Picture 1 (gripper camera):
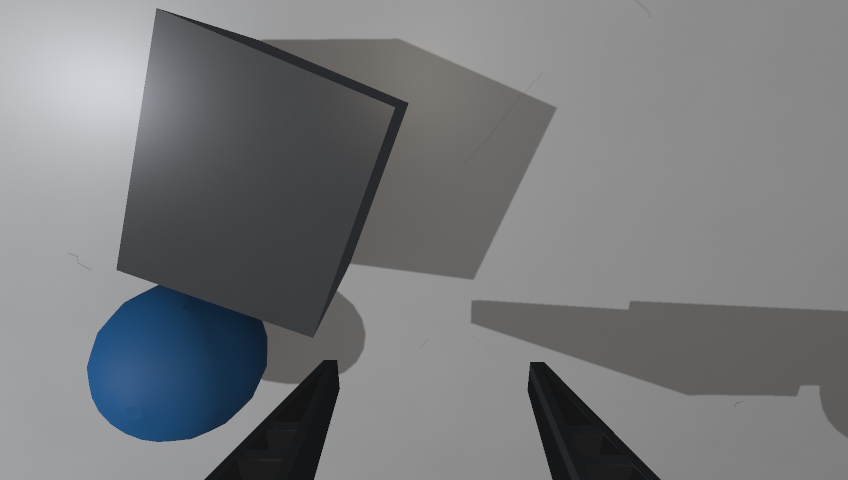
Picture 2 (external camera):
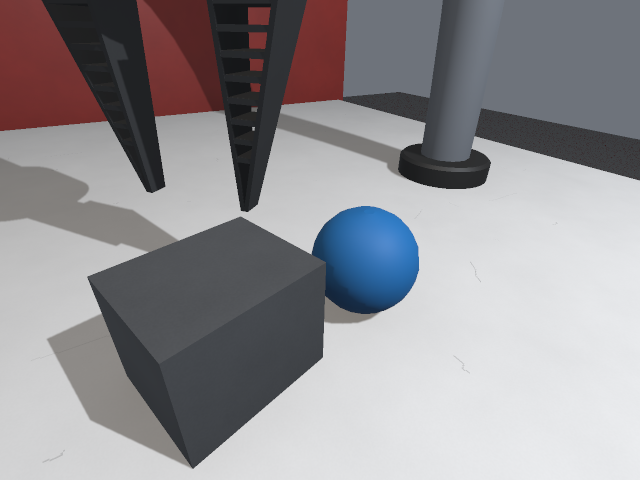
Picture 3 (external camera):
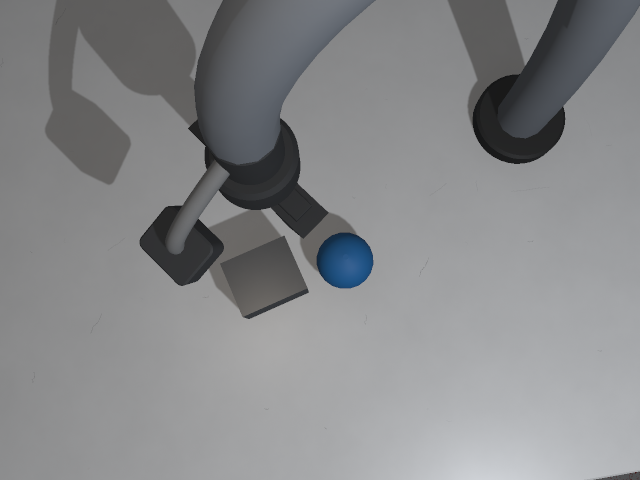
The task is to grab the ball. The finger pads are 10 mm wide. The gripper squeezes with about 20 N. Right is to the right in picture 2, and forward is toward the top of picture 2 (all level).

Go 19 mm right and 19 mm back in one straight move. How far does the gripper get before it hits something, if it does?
All the way
